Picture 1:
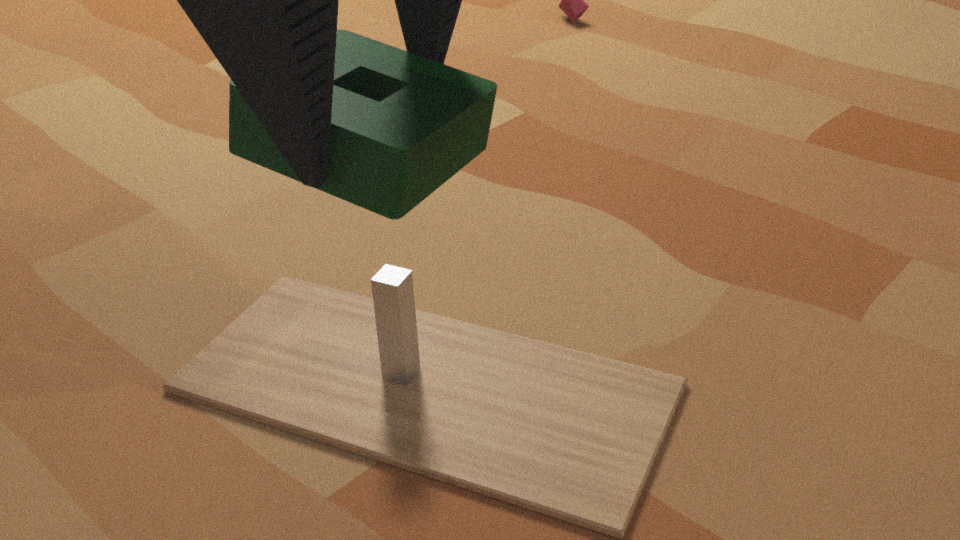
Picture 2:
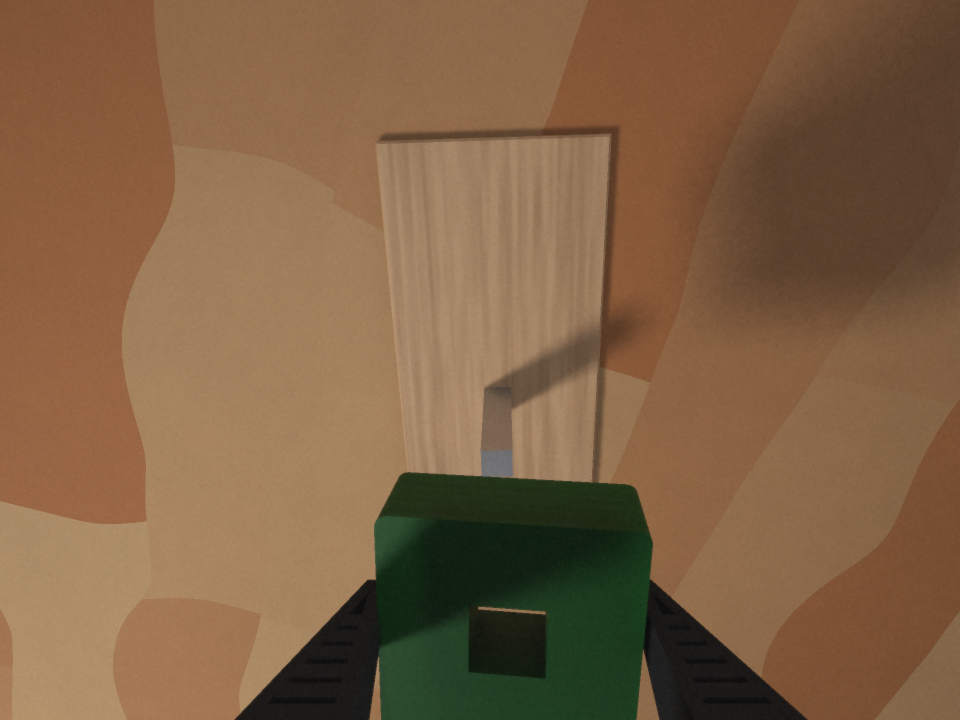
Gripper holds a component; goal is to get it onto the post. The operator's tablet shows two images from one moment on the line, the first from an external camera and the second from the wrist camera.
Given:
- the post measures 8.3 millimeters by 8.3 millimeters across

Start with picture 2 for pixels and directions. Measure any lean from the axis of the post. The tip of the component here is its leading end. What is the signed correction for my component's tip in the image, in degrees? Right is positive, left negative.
-3.8°
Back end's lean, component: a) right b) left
b
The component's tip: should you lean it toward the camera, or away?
toward
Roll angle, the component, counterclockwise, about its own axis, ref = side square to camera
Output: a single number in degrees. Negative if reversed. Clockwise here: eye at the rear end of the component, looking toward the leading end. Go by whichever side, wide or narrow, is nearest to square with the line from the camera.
2.8
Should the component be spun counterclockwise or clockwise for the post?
Counterclockwise
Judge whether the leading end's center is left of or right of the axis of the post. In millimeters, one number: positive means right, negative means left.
3.6
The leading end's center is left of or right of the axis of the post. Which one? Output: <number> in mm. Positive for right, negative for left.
3.6
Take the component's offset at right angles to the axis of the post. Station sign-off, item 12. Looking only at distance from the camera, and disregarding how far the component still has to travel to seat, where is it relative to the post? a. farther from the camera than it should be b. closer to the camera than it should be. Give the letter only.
a
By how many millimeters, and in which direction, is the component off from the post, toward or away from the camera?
2.2 mm away from the camera
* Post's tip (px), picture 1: (391, 274)
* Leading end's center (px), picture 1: (363, 149)
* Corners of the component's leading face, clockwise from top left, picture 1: (224, 151), (336, 89), (489, 147), (396, 222)
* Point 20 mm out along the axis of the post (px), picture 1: (385, 212)
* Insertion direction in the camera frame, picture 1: [0.03, 0.83, 0.56]
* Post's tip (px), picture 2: (496, 463)
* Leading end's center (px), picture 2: (512, 582)
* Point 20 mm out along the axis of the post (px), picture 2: (496, 512)
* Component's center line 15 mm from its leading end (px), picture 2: (508, 632)
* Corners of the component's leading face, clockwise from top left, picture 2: (397, 470), (638, 484), (621, 687), (402, 668)
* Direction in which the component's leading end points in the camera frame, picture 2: [0.10, -0.26, 0.96]
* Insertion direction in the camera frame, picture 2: [0.03, -0.42, 0.91]
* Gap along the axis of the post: 39.6 mm
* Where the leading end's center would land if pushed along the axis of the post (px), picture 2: (510, 470)
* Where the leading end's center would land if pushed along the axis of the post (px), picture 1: (377, 280)
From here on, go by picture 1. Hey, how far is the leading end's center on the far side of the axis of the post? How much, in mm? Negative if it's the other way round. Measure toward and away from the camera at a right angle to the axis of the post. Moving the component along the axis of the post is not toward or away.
-1.8
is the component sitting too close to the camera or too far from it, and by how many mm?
too close to the camera, 1.8 mm
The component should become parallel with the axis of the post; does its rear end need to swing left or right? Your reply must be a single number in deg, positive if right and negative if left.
-10.4
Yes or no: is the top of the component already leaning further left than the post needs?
no
